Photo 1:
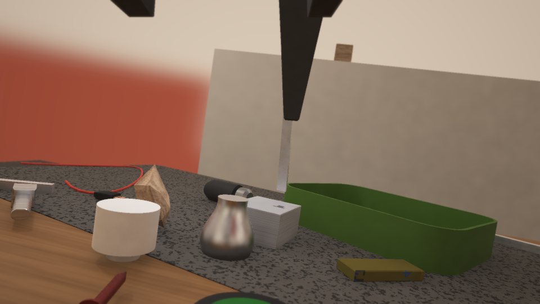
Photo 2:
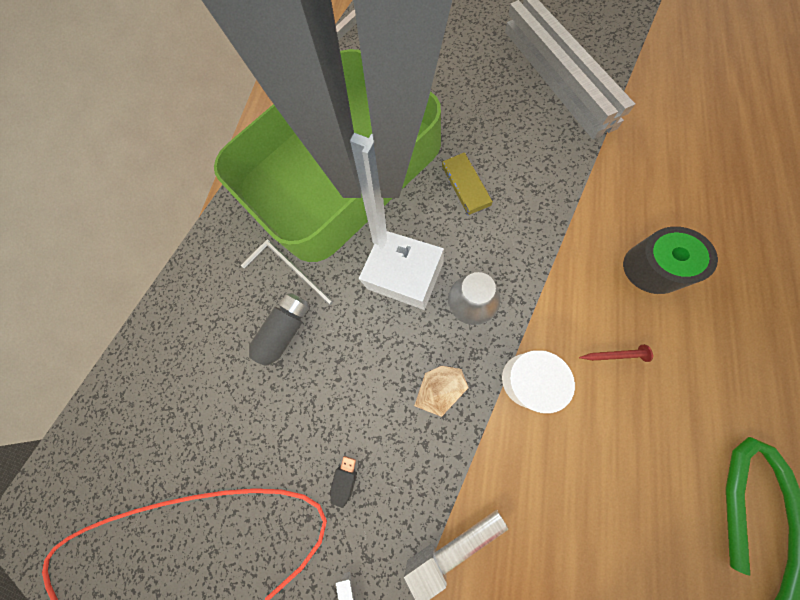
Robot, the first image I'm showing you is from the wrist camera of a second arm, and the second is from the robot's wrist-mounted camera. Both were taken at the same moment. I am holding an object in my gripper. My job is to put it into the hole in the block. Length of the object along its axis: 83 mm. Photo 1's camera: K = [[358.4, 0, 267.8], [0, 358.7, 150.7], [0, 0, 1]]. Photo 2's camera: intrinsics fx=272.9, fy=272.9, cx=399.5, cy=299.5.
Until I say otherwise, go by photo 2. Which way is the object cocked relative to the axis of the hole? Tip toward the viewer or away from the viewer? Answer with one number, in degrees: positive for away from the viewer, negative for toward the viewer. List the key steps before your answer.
Tip at (379, 242)
50 mm back along its center line: (371, 197)
If it were straight, that would be at (355, 191)
The difference has a component of 9.9 px toward the viewer
At about 1.83 px/mm, that's 9.9 / 1.83 = 5.4 mm
Its tail end leans asin(5.4 / 50) = 6° that way, so its tip points away from the viewer
So: 6
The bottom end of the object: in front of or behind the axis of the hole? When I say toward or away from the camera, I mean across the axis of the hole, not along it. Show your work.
Photo 2: tip at (379, 242), hole at (402, 250)
Photo 1: tip at (283, 189), hole at (280, 206)
Let g be the gap along the axis, d the offset away from photo 2's camera, and s the offset to the right in photo 2
s ≈ -12.4 mm
In photo 2 it looks 8.7 mm out along the axis: 0.45 g + 0.89 d + 0.07 s = 8.7
In photo 1 it looks 12.8 mm out along the axis: 0.98 g + 0.07 d - 0.18 s = 12.8
Solving: g = 10.4 mm, d = 5.5 mm
So: behind
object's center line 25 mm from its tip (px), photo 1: (285, 158)
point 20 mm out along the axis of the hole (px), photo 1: (284, 179)
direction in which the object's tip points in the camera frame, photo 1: [-0.08, 0.98, 0.20]
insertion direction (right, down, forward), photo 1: [-0.14, 0.99, 0.05]
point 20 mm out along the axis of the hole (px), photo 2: (398, 235)
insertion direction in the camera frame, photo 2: [0.14, 0.27, 0.95]
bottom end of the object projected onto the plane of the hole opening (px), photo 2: (382, 250)
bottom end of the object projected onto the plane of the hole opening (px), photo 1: (281, 203)
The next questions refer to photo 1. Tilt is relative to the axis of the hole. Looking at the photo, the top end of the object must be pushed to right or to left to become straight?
right
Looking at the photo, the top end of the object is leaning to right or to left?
left
